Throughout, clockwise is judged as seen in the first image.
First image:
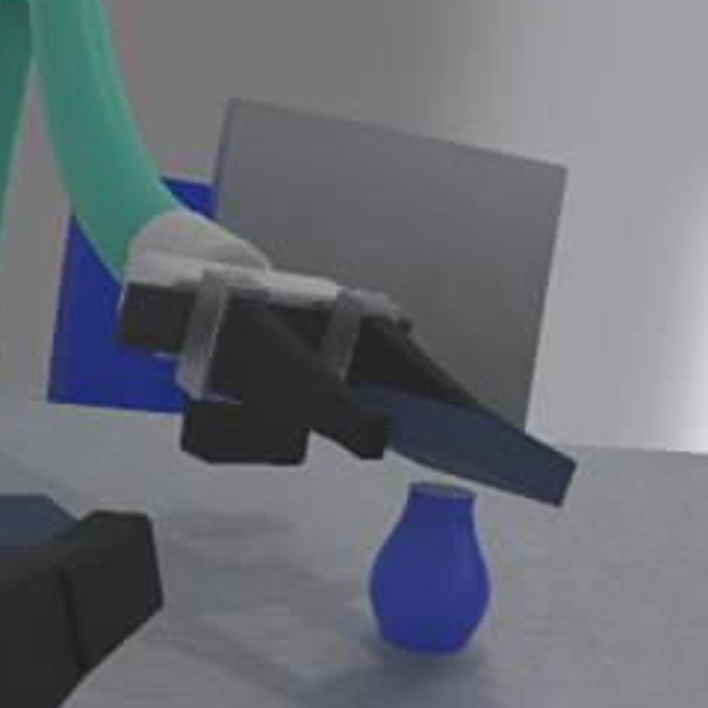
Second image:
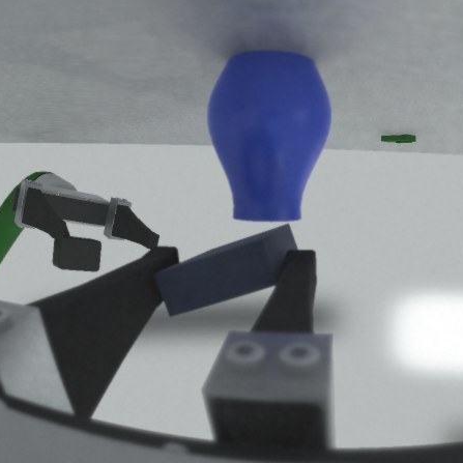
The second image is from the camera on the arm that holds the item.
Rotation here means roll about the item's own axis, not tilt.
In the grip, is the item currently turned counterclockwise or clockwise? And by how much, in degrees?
19° clockwise
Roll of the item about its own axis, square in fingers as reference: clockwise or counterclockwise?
clockwise
